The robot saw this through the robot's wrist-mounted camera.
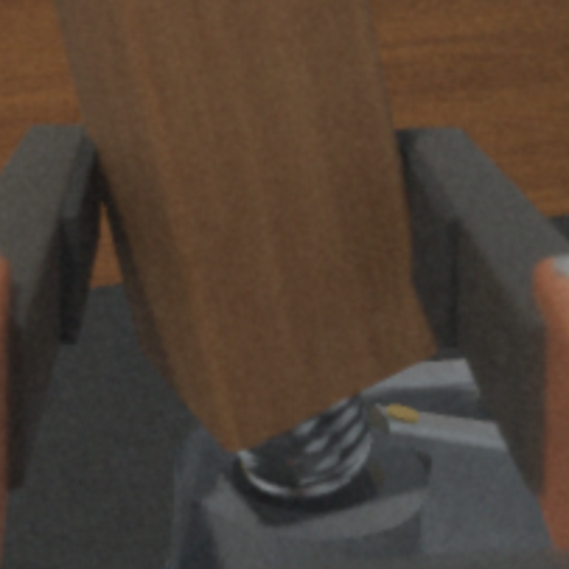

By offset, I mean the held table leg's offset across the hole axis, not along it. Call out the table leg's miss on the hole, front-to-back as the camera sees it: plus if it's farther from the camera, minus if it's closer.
-1.6 mm
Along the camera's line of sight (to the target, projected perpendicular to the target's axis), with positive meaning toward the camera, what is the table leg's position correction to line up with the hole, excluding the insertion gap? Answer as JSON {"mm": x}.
{"mm": -1.6}
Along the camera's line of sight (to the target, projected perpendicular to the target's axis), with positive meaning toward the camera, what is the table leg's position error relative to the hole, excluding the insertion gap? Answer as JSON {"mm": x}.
{"mm": 1.6}
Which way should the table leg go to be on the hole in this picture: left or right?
left
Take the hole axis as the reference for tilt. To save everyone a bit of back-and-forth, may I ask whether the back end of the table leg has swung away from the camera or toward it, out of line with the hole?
Toward
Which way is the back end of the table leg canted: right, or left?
It's canted left.
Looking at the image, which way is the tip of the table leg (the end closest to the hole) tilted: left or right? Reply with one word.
right
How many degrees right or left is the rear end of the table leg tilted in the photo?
14° left.
